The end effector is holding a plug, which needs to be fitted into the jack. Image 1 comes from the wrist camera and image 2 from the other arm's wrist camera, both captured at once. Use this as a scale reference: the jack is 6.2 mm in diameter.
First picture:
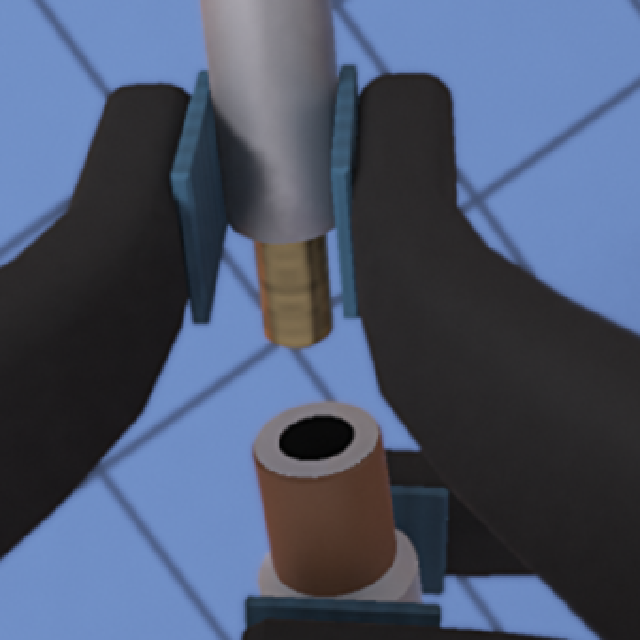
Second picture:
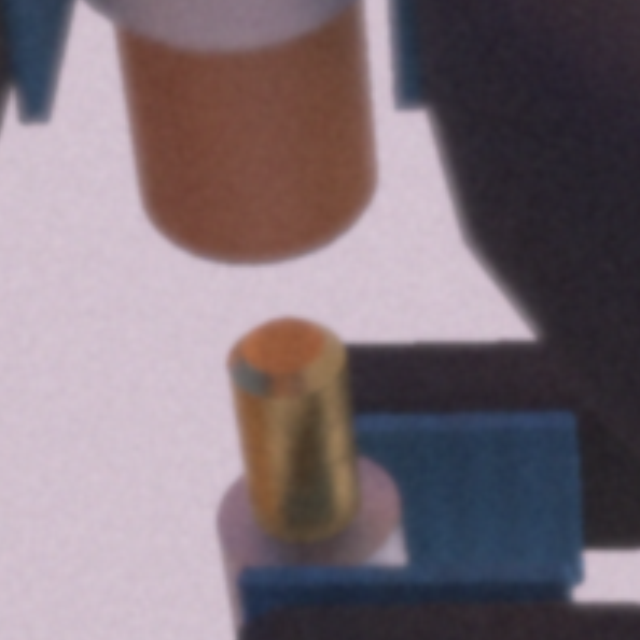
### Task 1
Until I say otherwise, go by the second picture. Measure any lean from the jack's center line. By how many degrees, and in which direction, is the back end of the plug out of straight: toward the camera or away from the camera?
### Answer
3°, toward the camera
